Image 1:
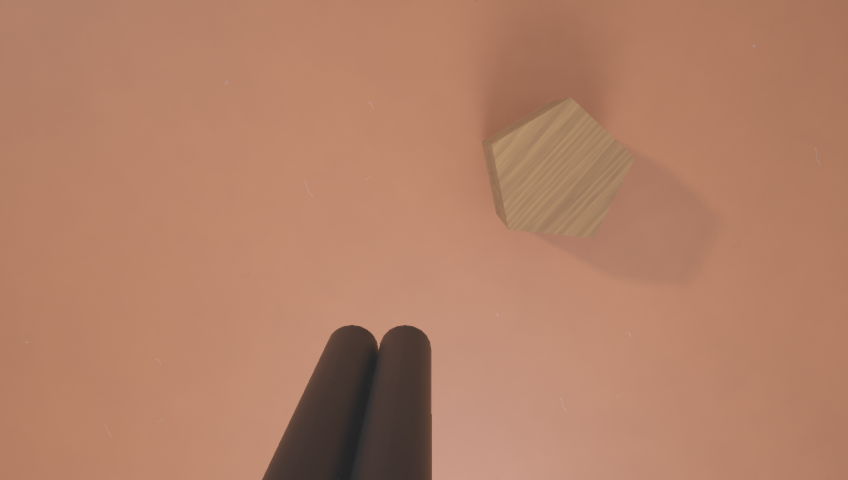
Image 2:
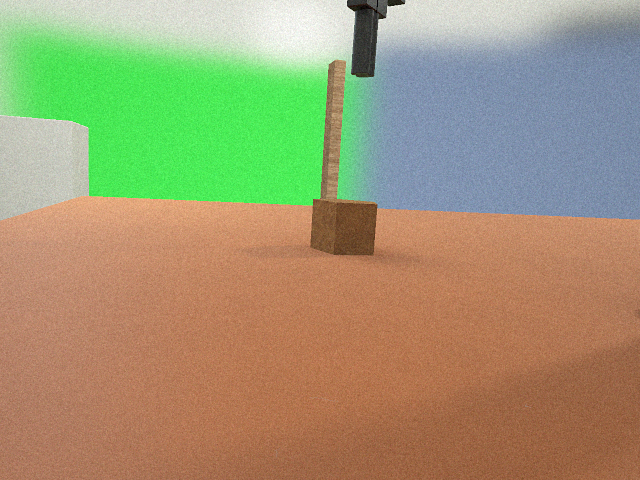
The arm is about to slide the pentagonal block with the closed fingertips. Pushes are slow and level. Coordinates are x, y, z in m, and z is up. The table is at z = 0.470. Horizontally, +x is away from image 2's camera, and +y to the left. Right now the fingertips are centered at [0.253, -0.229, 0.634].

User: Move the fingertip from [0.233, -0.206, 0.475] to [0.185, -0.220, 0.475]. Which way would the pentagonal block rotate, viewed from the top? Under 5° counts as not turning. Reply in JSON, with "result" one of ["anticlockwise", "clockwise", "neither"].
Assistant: {"result": "neither"}
